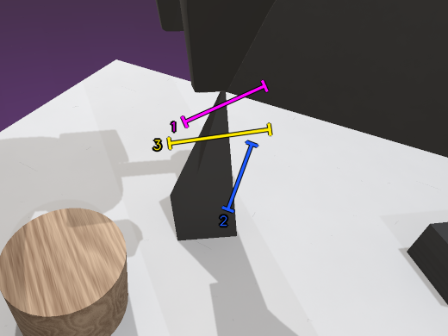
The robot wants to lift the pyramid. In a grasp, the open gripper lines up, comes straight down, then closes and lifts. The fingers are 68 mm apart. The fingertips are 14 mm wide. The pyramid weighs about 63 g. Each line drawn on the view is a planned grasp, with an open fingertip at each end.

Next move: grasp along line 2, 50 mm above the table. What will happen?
It slips out as the fingers close.
